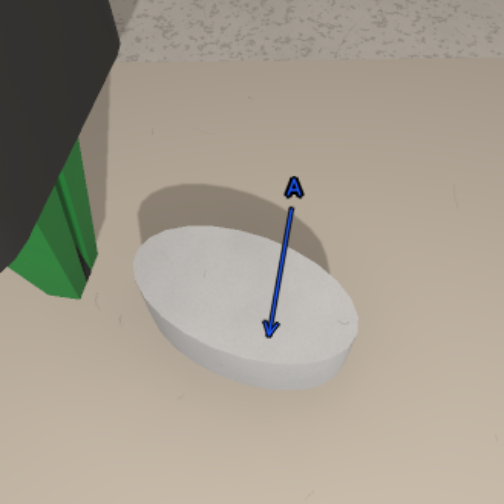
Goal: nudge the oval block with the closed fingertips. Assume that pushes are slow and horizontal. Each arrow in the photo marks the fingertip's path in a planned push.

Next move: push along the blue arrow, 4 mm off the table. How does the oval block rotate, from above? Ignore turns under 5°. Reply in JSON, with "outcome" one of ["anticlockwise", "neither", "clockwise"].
{"outcome": "clockwise"}
